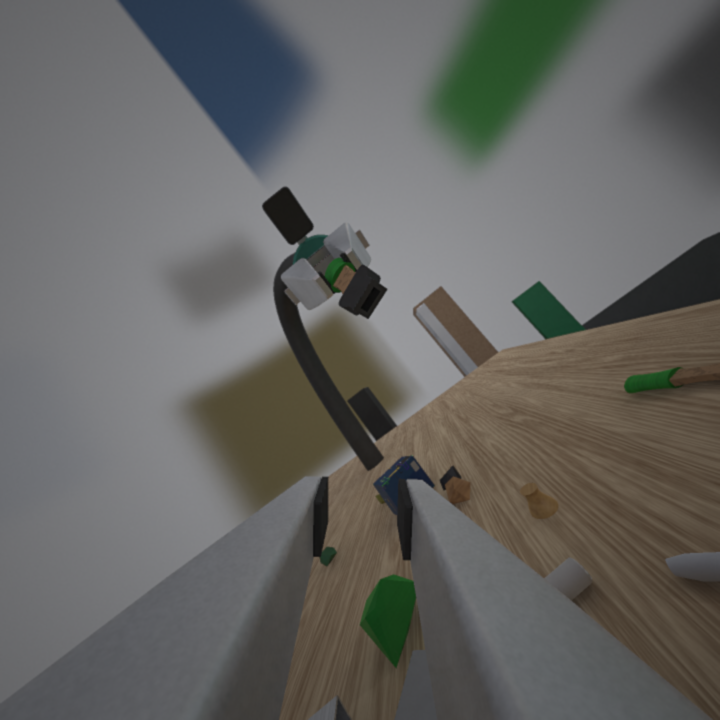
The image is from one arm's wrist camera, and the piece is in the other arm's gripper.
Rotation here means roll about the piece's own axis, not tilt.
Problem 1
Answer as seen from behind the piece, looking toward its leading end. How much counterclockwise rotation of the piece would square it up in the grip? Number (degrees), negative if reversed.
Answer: +21
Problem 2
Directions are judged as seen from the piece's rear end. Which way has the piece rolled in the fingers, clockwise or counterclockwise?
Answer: Clockwise
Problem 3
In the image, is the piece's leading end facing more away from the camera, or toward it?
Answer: Toward
